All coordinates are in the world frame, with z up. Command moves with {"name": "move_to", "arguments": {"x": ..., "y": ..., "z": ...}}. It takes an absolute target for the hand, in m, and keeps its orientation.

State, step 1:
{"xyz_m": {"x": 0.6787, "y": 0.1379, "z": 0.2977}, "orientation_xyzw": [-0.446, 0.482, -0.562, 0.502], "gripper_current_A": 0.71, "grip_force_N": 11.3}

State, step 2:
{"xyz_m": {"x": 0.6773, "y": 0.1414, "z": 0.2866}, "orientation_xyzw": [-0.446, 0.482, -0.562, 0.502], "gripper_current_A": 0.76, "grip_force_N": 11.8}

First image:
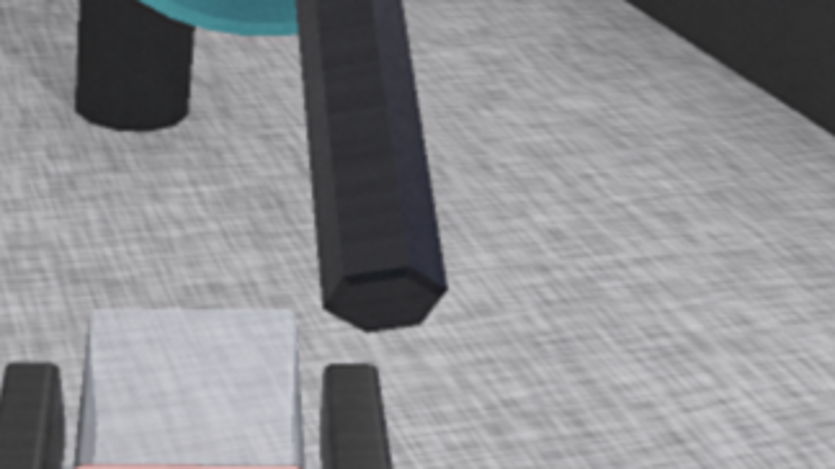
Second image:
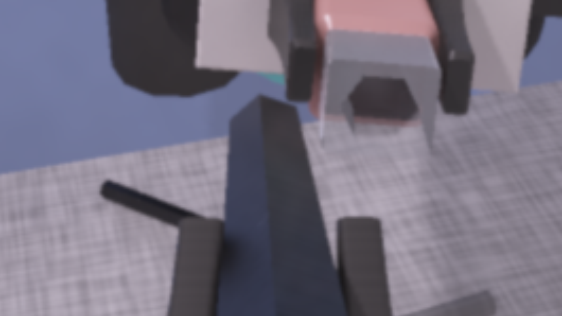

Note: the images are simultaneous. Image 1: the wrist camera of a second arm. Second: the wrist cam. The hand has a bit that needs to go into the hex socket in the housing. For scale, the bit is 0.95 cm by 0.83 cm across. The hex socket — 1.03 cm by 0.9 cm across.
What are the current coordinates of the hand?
{"x": 0.6773, "y": 0.1414, "z": 0.2866}
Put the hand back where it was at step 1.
{"name": "move_to", "arguments": {"x": 0.6787, "y": 0.1379, "z": 0.2977}}
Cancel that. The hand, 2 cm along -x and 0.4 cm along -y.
{"name": "move_to", "arguments": {"x": 0.6573, "y": 0.1374, "z": 0.2866}}
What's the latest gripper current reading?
0.76 A
